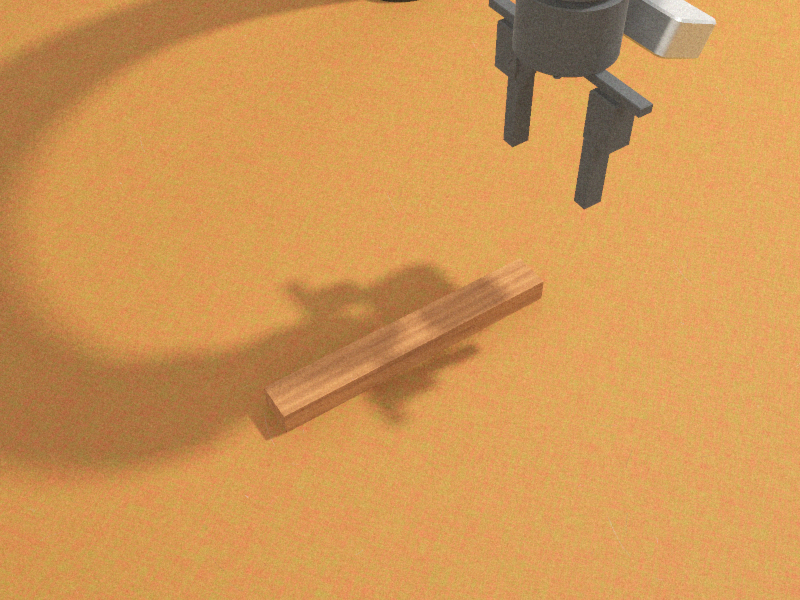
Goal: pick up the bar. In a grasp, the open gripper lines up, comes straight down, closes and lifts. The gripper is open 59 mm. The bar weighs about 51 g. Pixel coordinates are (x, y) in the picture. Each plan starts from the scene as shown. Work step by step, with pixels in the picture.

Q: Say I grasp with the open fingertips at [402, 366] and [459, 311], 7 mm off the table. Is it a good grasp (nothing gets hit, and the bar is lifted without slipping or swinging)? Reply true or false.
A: Way in: a finger hits the bar at [397, 357].
Answer: false

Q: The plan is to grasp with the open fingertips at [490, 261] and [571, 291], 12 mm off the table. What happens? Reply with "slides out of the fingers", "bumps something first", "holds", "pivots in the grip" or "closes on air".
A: Way in: clear.
The fingers overlap it by 5 mm from their tips.
They meet a corner or a slope.
That's too steep for friction to hold.
Answer: slides out of the fingers

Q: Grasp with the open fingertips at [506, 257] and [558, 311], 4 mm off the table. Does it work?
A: Way in: clear.
The fingers overlap it by 13 mm from their tips.
Width at the pads: 25 mm
Once gripped, the pads press on it head-on.
Weight: about 51 g
Center of mass: [410, 340], 96 mm horizontally from the middle of where it's gripped
The pads can hold that.
Answer: Yes.

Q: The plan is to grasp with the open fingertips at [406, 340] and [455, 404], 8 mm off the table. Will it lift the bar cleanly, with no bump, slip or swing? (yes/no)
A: Way in: a finger hits the bar at [398, 331].
Answer: no

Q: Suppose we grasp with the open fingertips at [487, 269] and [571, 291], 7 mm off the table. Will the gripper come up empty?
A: Way in: clear.
The fingers overlap it by 10 mm from their tips.
They meet a corner or a slope.
That's too steep for friction to hold.
Answer: Yes.

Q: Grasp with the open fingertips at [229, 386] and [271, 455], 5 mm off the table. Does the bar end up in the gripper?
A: Way in: clear.
Between the pads: nothing. They close 9 mm to the side of it.
Answer: No
